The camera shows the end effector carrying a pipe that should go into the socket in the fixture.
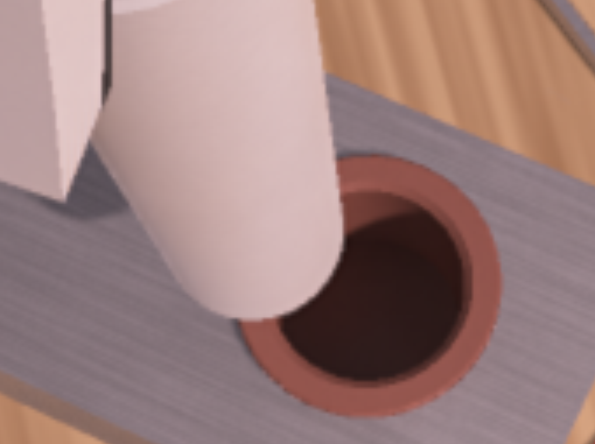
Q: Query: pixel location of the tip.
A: (252, 230)
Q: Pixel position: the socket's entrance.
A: (366, 283)
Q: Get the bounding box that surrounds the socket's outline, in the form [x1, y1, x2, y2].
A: [269, 188, 464, 379]
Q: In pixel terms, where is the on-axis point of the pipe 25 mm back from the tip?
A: (231, 172)
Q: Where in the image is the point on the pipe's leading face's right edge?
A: (343, 227)
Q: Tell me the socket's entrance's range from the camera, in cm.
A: 22.4 cm
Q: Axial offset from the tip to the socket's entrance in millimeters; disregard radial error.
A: Can't tell exactly when looking along the axis: roughly 9 to 32 mm. A side view would help.
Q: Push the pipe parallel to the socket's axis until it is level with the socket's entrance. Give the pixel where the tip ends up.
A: (271, 286)
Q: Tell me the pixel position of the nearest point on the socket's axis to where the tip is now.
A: (360, 227)
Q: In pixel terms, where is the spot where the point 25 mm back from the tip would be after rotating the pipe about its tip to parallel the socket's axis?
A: (230, 165)
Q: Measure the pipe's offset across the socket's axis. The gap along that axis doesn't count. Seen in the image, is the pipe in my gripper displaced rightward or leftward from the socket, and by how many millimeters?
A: Leftward, 11 mm
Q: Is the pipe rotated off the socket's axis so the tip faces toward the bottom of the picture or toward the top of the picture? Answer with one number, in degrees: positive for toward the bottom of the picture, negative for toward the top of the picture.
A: -2
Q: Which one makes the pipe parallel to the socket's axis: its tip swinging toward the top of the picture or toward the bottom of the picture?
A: Down
